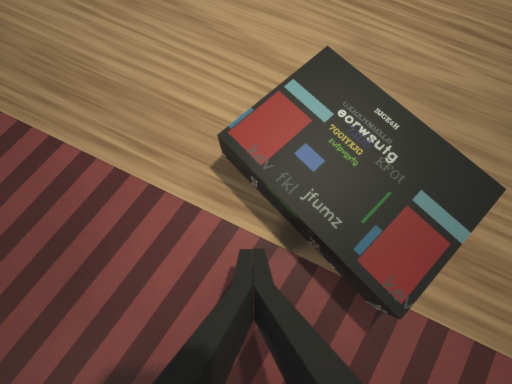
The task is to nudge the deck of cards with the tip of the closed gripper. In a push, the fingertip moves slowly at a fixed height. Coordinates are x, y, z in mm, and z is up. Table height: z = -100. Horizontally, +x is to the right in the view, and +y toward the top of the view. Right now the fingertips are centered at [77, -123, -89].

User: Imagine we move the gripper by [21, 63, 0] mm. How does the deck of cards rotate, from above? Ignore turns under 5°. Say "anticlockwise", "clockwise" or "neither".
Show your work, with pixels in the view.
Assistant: The push goes from [252, 265] to [297, 124].
In the view, it goes mostly up.
The center of mass is at [349, 169].
The push's line passes left of the center of mass.
Pushing up, left of the center of mass, turns it clockwise.
Answer: clockwise
